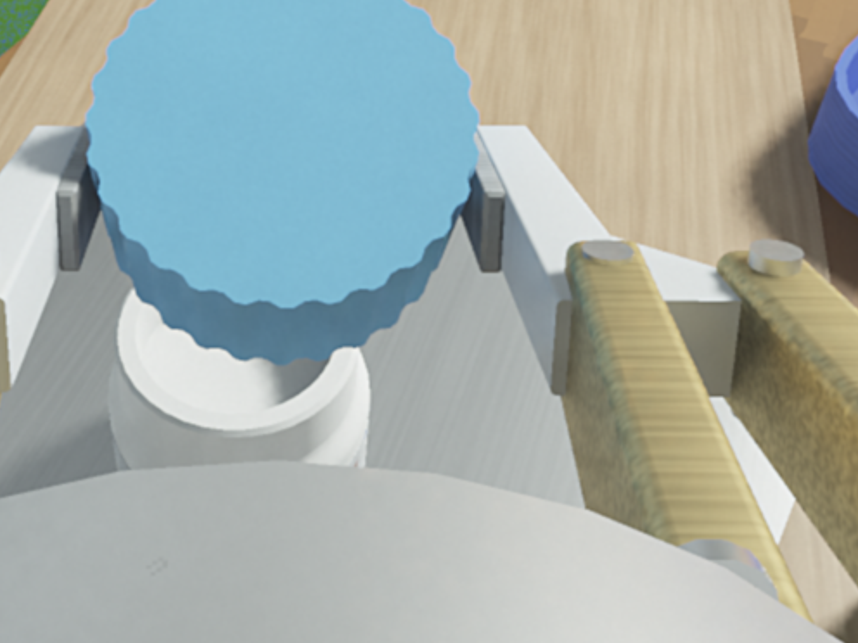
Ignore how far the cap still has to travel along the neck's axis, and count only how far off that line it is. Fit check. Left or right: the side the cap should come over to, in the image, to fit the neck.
Left
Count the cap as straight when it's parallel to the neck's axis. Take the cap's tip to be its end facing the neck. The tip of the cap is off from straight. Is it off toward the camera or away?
away
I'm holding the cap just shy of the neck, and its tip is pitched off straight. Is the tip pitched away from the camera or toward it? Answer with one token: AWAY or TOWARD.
AWAY
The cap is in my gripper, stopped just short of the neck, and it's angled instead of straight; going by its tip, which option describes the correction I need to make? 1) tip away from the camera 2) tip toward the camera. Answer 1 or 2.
2
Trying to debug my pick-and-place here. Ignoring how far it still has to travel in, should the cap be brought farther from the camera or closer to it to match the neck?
Farther
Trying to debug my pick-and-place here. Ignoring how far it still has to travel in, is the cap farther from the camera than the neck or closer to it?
Closer
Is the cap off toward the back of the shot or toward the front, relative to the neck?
Toward the front
